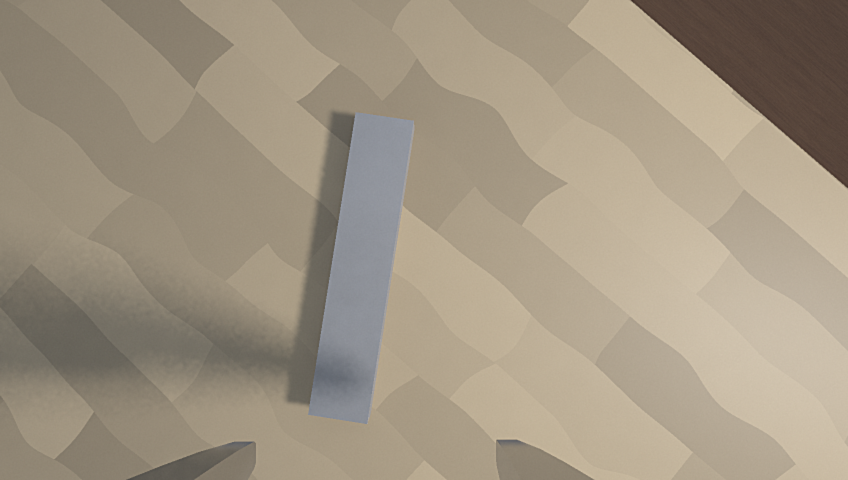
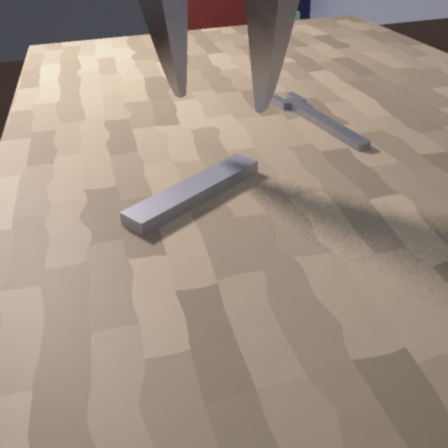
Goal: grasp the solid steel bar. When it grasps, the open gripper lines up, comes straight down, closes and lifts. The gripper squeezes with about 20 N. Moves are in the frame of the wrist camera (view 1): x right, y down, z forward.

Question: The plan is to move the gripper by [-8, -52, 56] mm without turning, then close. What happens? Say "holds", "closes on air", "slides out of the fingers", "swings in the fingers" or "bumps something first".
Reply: holds

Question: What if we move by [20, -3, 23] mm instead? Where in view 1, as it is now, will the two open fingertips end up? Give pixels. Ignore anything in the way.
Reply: [330, 417] and [537, 415]

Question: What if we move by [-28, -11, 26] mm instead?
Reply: [210, 393] and [414, 391]

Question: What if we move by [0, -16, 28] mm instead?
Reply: [282, 378] and [484, 376]

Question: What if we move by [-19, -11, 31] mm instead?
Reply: [238, 389] and [435, 387]
